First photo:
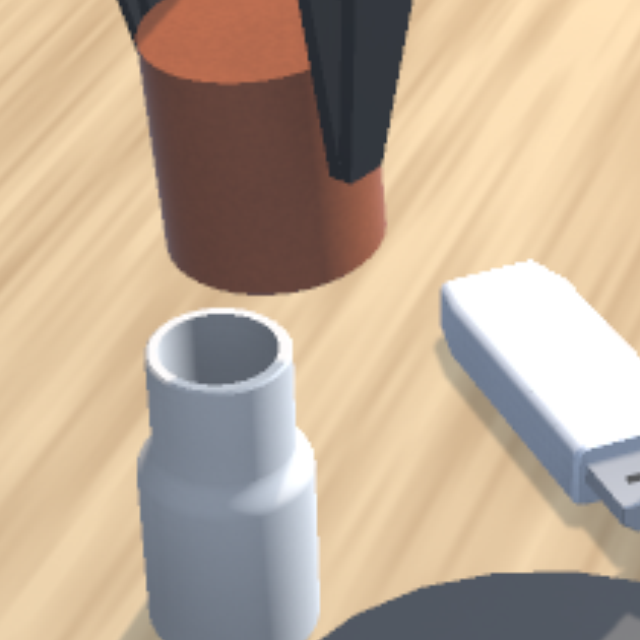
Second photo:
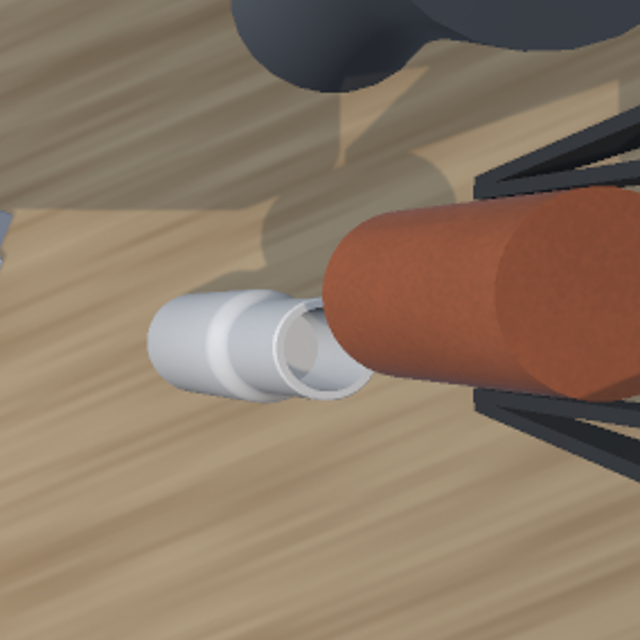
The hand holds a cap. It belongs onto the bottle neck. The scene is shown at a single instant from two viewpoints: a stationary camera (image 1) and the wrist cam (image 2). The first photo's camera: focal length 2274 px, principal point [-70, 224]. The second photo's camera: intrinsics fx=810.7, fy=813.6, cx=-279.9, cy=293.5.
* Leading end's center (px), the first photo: [275, 233]
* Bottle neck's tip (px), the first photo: [218, 348]
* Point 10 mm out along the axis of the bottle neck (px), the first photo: [213, 272]
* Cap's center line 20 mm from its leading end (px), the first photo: [255, 65]
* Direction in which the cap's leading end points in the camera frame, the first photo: [0.18, 0.83, 0.53]
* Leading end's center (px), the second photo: [403, 293]
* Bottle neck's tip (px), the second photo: [327, 349]
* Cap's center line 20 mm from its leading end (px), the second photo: [556, 293]
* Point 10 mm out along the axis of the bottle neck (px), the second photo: [375, 351]
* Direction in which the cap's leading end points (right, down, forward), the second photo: [0.00, 0.00, 1.00]
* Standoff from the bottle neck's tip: 18 mm
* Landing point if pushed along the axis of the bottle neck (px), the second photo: [314, 297]
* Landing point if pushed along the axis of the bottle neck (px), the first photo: [281, 371]

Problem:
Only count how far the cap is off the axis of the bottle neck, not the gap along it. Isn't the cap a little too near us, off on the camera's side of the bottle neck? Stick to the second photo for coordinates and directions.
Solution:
Yes

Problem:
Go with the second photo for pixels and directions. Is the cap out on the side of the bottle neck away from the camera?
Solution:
No

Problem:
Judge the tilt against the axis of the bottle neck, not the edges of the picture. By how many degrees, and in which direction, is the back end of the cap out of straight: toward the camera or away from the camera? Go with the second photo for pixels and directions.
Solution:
3°, away from the camera

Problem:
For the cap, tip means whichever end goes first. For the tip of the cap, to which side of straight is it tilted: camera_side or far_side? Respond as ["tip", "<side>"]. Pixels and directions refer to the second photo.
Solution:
["tip", "camera_side"]

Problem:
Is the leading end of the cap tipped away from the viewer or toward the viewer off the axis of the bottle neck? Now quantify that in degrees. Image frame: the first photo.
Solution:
0°
